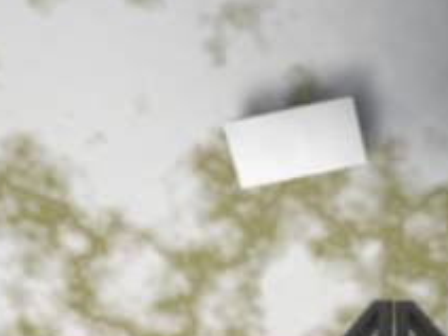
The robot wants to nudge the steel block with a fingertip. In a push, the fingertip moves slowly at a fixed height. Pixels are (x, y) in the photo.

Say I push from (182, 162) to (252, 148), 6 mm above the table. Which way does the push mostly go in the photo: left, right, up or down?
right

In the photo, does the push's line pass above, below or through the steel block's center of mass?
Through it

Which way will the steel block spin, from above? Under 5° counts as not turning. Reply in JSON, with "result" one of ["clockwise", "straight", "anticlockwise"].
{"result": "straight"}
